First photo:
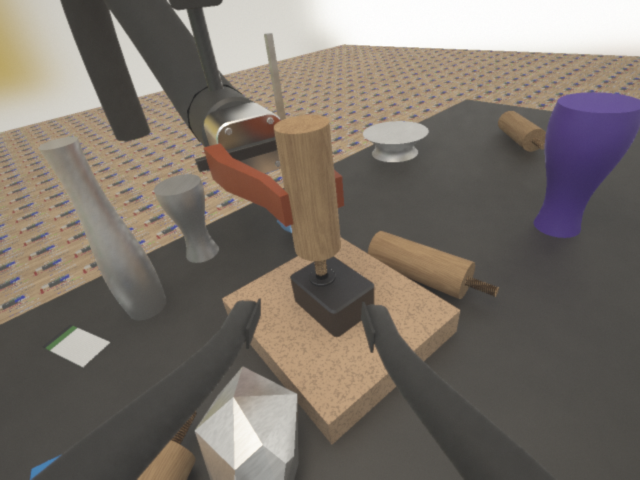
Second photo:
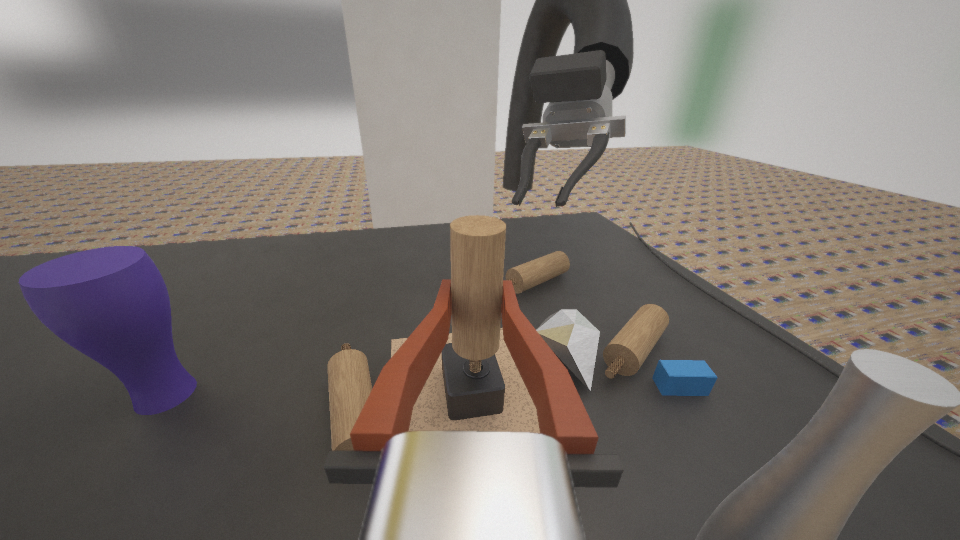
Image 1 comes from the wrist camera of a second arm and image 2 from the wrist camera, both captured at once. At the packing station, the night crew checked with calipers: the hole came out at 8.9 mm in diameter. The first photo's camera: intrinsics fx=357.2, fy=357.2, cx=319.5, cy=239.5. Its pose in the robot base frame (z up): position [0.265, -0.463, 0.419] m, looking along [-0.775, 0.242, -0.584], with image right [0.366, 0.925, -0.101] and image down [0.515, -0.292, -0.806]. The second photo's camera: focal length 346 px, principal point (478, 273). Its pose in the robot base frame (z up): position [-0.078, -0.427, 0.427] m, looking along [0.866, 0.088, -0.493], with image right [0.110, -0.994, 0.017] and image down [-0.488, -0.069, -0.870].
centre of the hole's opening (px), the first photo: (322, 275)
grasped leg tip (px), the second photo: (475, 368)
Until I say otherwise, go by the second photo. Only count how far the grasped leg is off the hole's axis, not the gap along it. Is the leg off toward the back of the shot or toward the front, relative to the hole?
Toward the front
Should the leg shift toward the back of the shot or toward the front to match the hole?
Toward the back
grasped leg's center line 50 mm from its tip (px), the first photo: (312, 208)
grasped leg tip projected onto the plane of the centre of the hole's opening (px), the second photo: (475, 369)
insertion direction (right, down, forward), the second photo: [-0.02, 0.87, 0.49]
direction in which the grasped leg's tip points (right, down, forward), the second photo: [-0.02, 0.87, 0.49]
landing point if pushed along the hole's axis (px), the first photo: (321, 272)
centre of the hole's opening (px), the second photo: (476, 367)
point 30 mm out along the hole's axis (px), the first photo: (317, 239)
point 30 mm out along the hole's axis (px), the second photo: (477, 331)
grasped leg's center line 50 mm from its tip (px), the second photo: (476, 306)
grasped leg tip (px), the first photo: (321, 271)
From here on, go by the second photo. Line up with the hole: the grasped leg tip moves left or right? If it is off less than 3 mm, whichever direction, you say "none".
none
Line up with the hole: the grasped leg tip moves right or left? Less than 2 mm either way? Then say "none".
none
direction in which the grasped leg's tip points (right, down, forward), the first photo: [0.10, 0.81, 0.58]
